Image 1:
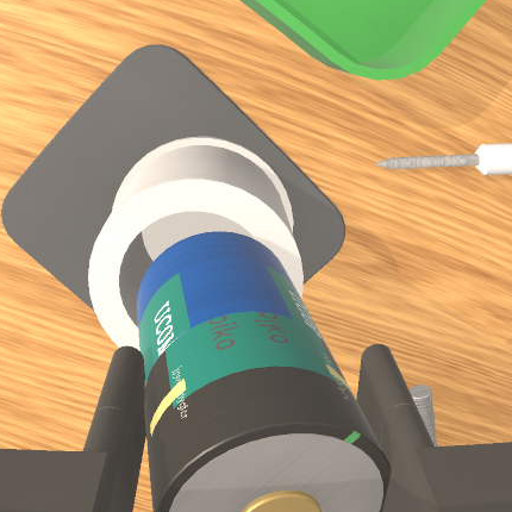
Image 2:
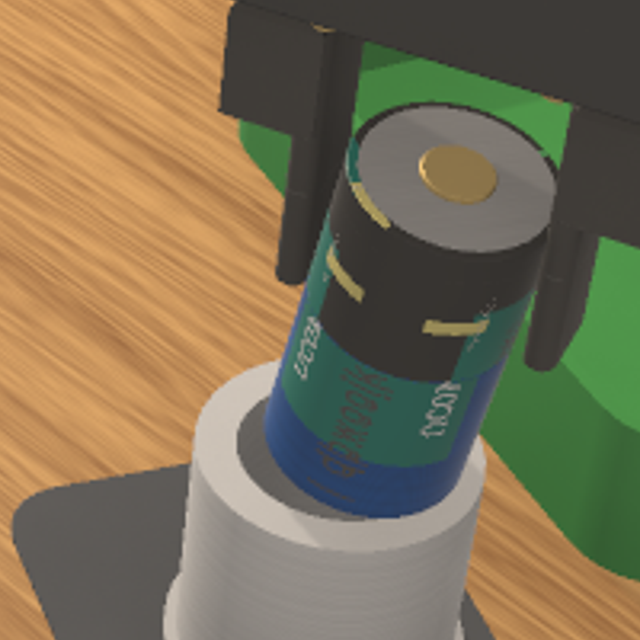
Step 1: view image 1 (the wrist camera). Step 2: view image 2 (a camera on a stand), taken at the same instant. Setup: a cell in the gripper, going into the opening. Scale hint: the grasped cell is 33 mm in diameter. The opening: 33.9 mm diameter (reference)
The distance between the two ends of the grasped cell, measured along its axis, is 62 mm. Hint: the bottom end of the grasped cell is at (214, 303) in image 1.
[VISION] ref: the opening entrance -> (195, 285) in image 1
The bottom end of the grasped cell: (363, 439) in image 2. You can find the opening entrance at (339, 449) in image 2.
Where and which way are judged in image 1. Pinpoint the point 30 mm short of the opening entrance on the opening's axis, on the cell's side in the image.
(187, 350)
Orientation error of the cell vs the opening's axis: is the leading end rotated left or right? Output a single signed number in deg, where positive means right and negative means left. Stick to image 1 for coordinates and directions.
-9
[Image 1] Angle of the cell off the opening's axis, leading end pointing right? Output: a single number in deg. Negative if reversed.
-9
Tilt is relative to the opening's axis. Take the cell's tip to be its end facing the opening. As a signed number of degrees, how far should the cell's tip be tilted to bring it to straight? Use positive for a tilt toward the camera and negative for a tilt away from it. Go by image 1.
-4°
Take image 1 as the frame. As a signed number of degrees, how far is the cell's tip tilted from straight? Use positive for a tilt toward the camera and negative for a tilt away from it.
+4°
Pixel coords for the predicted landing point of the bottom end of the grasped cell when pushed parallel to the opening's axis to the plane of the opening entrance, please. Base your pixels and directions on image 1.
(215, 292)
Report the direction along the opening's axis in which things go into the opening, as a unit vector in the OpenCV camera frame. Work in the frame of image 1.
[0.01, -0.43, 0.90]
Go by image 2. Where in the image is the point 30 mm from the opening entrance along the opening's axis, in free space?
(359, 309)
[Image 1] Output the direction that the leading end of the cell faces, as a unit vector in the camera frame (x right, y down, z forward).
[-0.14, -0.49, 0.86]
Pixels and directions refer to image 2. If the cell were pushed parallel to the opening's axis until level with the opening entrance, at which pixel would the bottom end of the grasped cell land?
(359, 465)
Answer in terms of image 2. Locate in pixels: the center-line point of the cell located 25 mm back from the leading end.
(399, 338)
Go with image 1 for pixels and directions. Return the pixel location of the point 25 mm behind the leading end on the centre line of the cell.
(234, 369)
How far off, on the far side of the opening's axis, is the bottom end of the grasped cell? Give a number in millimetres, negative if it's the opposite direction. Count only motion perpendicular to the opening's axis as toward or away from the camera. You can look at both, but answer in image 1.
1.4
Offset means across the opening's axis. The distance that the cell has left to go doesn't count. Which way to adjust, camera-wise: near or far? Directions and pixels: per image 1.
Near.
